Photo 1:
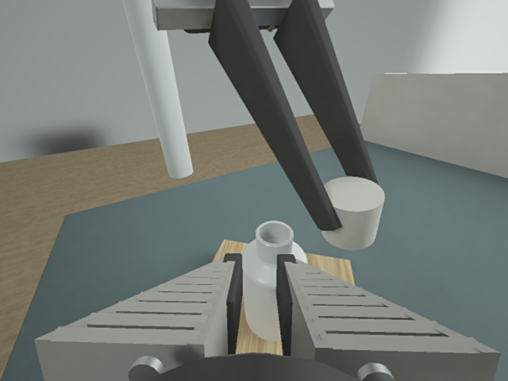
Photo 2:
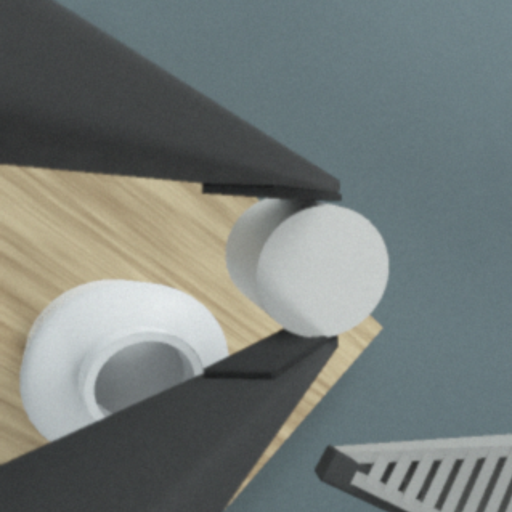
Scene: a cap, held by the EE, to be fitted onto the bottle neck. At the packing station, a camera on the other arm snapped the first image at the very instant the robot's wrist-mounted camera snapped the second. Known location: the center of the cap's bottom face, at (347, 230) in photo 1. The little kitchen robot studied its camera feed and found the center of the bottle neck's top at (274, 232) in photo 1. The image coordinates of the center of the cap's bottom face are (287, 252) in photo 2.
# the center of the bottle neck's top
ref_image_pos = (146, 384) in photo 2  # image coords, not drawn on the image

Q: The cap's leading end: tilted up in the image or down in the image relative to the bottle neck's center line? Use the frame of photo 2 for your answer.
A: up
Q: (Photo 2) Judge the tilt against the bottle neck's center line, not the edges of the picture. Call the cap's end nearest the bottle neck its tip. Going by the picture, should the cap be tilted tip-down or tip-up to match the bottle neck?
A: tip-down
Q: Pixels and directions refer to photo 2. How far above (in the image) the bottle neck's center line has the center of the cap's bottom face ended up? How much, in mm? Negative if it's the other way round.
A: +31.4
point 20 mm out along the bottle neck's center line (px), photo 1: (275, 207)
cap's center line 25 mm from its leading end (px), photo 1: (350, 197)
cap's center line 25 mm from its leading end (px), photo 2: (321, 269)
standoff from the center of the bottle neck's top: 8.7 mm
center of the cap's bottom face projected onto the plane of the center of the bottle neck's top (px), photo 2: (276, 253)
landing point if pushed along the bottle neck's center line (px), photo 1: (344, 241)
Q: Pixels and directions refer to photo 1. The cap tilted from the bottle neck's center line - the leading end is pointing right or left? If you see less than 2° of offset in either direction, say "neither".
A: right
